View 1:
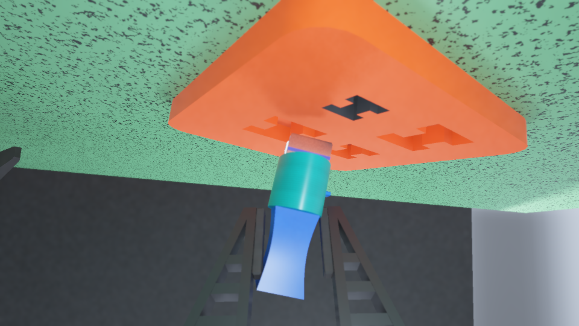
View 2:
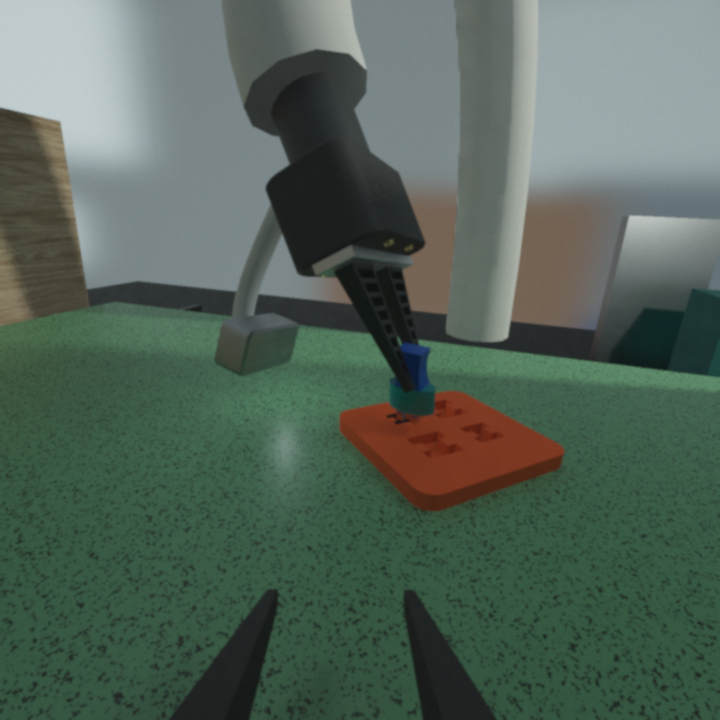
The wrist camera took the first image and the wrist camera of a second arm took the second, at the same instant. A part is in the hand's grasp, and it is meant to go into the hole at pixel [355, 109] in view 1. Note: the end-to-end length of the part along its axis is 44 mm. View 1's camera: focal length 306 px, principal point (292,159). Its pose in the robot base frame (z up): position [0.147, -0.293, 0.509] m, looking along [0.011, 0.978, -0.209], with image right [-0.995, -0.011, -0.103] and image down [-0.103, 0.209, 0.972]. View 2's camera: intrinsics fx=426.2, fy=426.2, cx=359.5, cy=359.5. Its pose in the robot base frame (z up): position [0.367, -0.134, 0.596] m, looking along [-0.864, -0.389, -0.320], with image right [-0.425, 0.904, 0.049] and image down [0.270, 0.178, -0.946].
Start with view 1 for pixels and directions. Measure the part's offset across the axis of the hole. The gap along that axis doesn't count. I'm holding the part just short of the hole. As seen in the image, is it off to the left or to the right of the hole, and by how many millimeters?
To the left, 13.2 mm
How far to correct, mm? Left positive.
-13.2 mm
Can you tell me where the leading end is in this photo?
(308,143)
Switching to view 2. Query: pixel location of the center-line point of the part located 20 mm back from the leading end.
(411,387)
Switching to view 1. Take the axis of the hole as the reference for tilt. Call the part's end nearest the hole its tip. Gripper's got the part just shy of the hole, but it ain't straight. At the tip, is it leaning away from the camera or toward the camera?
Away
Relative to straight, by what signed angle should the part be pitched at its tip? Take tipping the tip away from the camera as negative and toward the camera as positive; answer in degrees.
+2°
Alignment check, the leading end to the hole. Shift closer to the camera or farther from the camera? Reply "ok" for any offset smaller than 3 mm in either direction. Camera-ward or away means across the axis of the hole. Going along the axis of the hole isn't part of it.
Closer
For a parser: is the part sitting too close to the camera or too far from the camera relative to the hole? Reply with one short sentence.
It is too far from the camera.
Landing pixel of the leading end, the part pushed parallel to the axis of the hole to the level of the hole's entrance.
(310,117)
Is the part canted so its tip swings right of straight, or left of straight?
Right
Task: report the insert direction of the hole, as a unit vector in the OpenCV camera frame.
[0.10, -0.97, 0.21]
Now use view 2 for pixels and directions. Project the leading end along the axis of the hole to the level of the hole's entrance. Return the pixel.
(409,429)
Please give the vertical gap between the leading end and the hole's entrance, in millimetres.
8.5
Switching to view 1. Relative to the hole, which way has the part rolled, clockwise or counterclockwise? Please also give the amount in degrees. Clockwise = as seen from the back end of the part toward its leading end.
29° counterclockwise
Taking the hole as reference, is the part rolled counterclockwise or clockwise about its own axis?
Counterclockwise
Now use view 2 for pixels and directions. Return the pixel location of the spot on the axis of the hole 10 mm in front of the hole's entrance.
(401,403)
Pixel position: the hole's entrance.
(399,417)
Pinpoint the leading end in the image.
(411,417)
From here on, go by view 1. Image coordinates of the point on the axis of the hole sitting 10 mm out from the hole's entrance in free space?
(352,142)
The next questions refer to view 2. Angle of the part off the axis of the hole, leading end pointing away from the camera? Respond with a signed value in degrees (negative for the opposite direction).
5
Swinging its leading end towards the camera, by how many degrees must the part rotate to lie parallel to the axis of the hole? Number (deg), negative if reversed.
5
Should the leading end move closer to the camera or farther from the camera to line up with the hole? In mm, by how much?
14.8 mm farther
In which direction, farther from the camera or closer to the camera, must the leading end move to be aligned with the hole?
Farther
